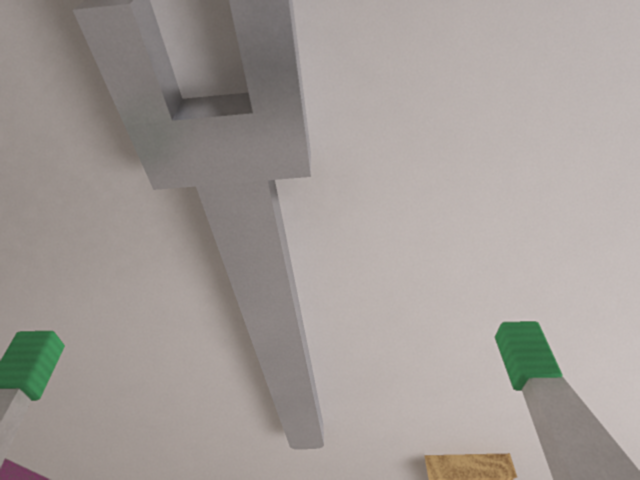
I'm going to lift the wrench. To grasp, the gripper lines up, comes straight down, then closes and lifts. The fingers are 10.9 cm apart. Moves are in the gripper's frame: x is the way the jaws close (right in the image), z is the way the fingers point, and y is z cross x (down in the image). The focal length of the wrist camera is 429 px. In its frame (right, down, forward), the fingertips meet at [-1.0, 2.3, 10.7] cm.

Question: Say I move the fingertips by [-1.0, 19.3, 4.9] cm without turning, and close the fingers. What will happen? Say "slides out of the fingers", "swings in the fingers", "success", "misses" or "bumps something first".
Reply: swings in the fingers
